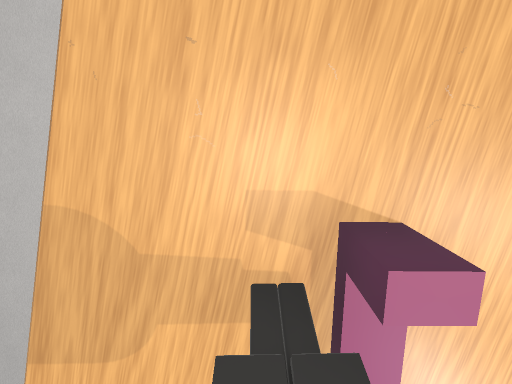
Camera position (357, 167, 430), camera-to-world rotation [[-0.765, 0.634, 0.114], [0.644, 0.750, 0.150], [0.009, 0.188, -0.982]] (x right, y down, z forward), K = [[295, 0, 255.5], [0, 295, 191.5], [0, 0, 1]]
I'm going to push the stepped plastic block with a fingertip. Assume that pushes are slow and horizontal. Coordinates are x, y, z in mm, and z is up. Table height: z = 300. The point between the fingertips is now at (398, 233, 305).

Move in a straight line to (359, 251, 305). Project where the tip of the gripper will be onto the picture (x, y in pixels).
(366, 280)

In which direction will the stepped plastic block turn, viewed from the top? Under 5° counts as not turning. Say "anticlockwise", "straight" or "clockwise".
straight

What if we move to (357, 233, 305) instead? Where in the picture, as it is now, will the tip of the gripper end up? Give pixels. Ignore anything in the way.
(347, 248)
